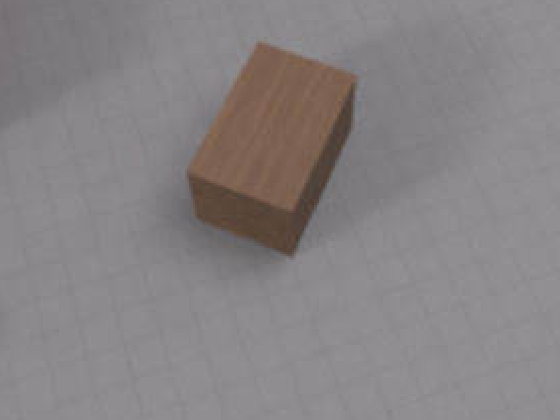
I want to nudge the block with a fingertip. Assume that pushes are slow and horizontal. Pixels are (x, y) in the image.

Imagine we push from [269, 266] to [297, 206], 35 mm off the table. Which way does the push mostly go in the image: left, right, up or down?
up

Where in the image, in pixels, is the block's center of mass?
[275, 148]

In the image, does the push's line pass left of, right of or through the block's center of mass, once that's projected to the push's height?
Right of it

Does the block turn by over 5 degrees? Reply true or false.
true
